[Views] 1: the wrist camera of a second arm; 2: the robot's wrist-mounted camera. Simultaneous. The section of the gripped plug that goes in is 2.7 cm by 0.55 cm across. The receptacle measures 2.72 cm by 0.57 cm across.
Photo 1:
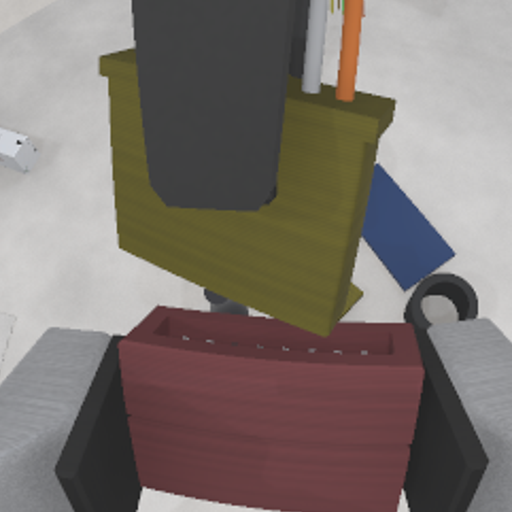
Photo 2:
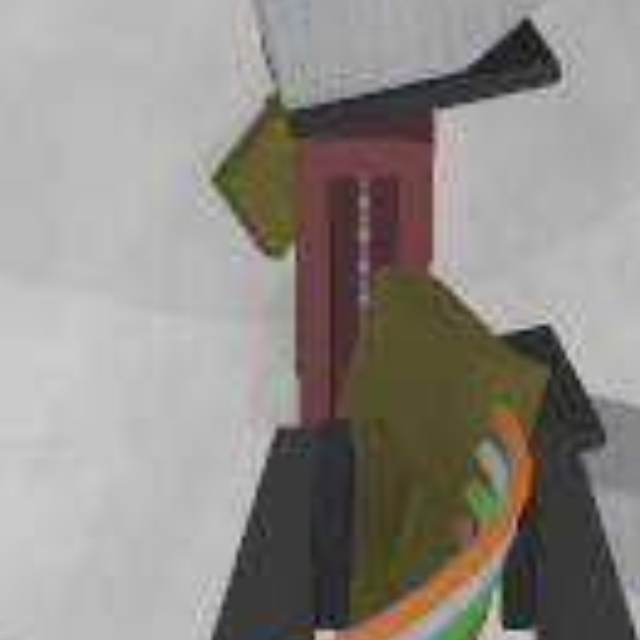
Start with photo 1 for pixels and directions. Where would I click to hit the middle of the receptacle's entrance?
(272,337)

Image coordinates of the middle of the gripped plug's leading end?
(223,279)

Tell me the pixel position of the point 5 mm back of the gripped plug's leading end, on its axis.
(225,243)

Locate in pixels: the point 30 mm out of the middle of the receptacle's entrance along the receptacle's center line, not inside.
(276,68)

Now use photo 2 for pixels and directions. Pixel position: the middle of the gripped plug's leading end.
(364,420)

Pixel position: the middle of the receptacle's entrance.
(362,323)

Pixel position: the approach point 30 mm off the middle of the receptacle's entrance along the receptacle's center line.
(350,520)

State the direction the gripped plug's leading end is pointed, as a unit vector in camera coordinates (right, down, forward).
[-0.31, -0.38, 0.87]

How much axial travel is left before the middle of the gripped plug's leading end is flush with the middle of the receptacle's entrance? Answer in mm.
7 mm

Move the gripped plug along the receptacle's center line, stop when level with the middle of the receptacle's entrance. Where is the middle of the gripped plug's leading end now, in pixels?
(366,380)

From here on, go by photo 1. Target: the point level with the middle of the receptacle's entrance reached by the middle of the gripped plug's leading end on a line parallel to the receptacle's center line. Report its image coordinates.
(224,333)

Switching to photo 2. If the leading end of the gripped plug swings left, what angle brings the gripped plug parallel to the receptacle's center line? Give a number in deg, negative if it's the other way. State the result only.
-17.8

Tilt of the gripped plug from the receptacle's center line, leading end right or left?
Left

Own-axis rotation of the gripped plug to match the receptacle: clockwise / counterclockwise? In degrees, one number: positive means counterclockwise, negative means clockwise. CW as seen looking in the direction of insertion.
16.9

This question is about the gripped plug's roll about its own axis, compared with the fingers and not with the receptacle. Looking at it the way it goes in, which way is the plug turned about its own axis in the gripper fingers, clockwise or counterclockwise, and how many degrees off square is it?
16.8° clockwise

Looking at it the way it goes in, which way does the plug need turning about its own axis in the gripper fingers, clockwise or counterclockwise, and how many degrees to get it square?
16.8° counterclockwise

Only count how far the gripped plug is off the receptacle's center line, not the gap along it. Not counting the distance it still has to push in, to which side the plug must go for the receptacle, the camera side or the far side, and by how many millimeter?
To the camera side, 6 mm.

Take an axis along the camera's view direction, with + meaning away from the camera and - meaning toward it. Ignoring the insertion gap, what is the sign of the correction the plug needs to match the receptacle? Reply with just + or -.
-

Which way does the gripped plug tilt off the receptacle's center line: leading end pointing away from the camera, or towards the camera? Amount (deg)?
8.2 degrees away

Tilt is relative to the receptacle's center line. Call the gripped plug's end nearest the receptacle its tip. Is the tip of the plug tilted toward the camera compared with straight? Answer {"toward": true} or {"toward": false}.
{"toward": false}

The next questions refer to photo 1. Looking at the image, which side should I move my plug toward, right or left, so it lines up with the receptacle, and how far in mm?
Right, 6 mm

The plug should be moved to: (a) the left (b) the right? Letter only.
b
